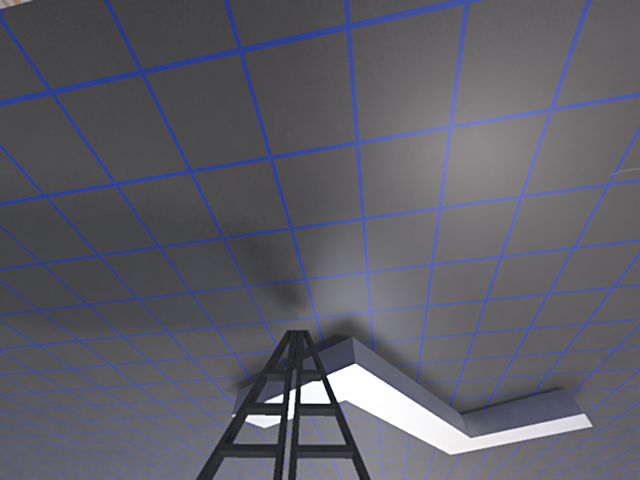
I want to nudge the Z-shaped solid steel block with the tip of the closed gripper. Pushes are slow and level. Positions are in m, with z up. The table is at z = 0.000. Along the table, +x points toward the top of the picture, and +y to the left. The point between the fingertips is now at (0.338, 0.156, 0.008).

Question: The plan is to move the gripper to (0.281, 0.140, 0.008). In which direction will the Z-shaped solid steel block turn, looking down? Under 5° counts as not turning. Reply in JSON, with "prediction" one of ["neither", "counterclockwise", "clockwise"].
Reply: {"prediction": "counterclockwise"}

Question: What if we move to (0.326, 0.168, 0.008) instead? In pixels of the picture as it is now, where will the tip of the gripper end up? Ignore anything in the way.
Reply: (272, 347)
